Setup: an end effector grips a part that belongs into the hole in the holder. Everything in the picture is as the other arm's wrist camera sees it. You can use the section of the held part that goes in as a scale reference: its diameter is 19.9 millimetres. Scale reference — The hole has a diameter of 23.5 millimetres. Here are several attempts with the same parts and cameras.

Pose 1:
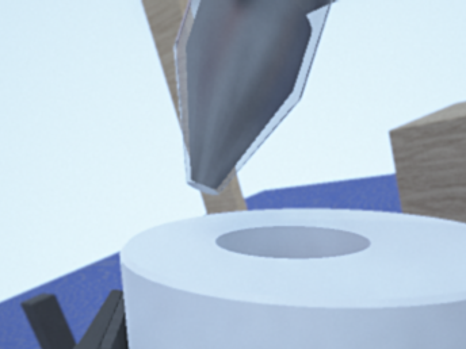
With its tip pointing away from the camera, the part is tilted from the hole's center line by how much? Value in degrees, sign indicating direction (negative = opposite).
-20

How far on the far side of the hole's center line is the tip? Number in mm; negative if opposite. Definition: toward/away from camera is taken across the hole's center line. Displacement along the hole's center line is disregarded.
+1.7

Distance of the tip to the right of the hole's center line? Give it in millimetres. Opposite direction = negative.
-13.4

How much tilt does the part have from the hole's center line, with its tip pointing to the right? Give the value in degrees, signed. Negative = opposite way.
-18

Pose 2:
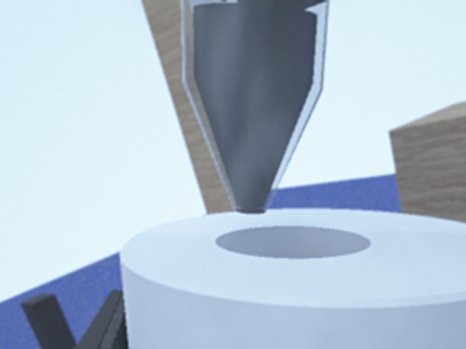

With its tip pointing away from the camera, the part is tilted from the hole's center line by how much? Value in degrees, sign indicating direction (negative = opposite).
+3

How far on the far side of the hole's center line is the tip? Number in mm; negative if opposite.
+3.9

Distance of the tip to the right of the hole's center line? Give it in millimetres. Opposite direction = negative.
-6.5

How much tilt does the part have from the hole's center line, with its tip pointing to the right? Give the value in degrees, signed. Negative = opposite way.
-2
